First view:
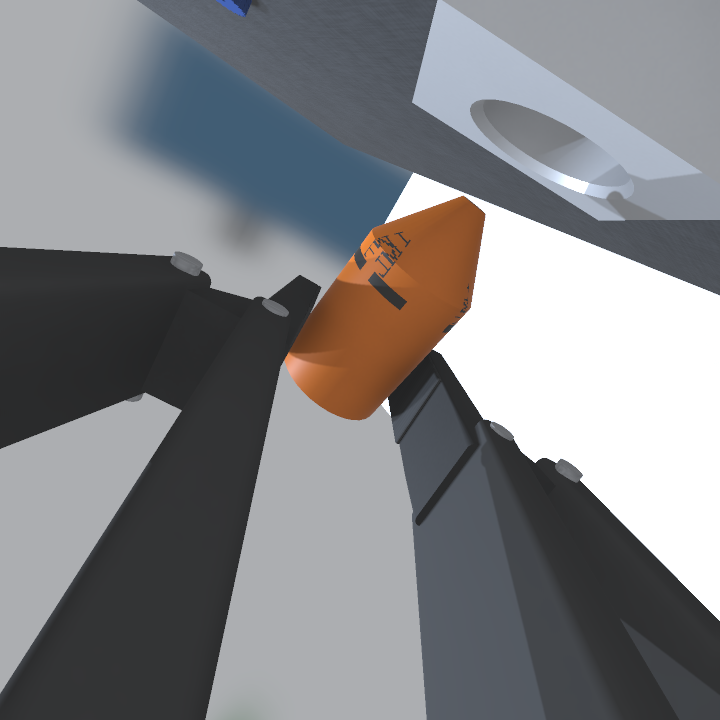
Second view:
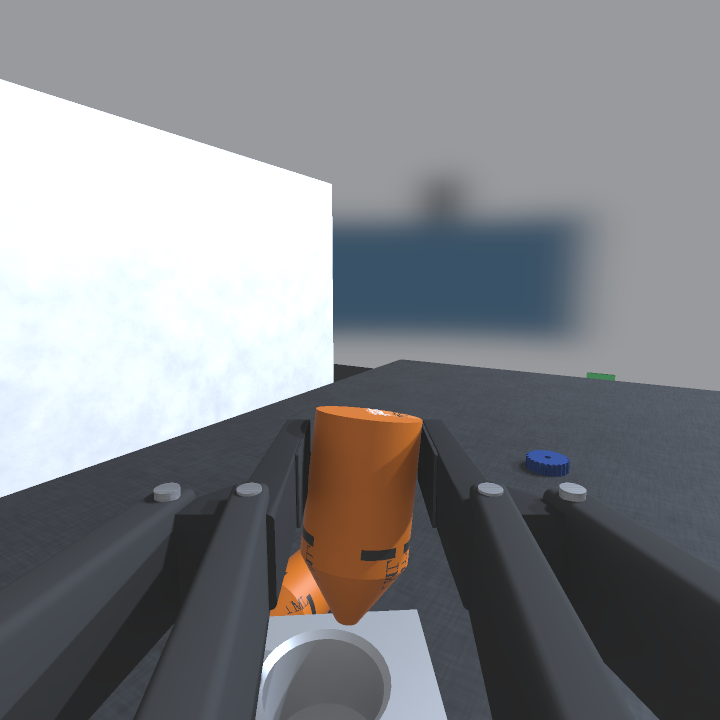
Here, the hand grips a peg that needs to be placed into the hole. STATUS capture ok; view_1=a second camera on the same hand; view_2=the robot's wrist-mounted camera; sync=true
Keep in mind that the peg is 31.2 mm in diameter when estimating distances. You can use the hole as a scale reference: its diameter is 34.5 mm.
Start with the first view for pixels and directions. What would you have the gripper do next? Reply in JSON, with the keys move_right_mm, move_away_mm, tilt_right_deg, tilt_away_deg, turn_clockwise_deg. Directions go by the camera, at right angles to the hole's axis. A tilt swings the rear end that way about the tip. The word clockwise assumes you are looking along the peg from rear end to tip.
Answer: {"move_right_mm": 7.5, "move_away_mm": -2.6, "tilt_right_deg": 9, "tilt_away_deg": -9, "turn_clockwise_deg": 0}
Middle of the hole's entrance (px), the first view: [547, 152]
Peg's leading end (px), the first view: [474, 204]
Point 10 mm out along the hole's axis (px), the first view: [519, 195]
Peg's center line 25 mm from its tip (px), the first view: [406, 286]
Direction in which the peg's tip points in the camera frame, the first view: [0.58, -0.70, -0.42]
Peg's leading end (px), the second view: [346, 618]
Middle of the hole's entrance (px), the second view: [323, 680]
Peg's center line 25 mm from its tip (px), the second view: [356, 531]
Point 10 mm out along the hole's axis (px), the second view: [323, 649]
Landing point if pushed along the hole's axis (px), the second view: [347, 667]
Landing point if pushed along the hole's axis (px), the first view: [515, 139]
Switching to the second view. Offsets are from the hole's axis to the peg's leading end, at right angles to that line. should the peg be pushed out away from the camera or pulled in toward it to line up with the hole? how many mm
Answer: pulled in toward the camera, 4.0 mm
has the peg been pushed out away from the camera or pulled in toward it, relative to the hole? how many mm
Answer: pushed out away from the camera, 4.0 mm
